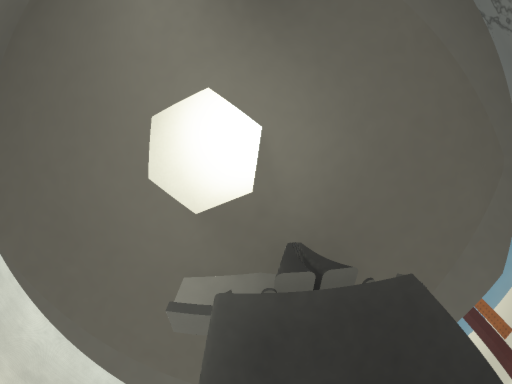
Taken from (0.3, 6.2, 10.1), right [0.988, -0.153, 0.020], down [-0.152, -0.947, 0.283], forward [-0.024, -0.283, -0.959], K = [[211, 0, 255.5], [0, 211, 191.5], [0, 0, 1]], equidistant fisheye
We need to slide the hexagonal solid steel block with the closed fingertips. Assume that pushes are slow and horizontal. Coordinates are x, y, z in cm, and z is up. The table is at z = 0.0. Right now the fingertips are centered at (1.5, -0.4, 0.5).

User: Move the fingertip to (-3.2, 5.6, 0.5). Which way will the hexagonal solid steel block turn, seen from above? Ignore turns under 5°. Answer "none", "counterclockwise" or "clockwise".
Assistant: clockwise

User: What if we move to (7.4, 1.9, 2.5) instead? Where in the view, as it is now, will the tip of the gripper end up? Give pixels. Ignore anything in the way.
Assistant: (410, 211)
